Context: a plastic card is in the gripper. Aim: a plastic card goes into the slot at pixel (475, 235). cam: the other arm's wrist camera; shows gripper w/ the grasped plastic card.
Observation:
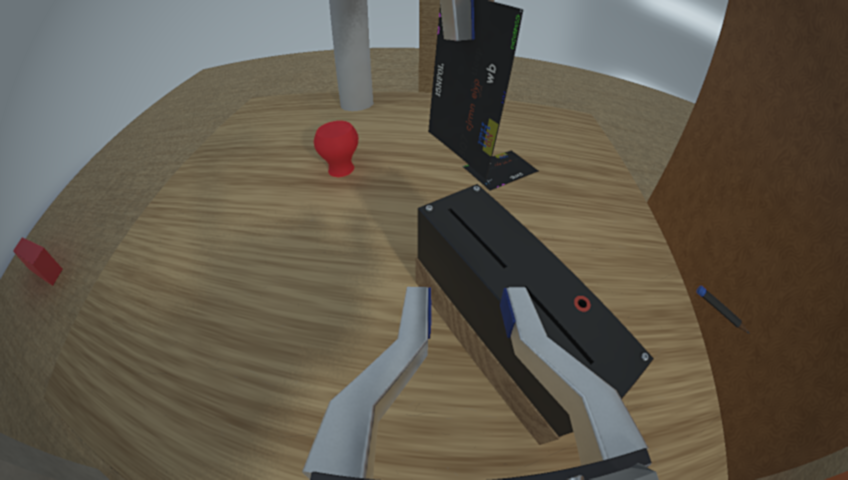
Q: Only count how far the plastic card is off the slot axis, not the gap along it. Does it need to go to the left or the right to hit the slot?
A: right

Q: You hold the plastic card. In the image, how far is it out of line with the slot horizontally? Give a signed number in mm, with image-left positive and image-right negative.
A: +19 mm

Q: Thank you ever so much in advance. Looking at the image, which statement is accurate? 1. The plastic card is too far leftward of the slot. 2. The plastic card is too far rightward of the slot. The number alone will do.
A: 1

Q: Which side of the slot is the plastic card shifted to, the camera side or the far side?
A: The far side, 21 mm.

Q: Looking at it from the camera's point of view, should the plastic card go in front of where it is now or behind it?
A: front

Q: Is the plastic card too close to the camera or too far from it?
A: Too far

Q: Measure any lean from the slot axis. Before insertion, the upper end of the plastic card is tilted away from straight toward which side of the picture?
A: Right

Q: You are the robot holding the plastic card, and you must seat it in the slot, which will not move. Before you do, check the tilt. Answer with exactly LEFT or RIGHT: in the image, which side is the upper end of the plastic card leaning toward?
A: RIGHT
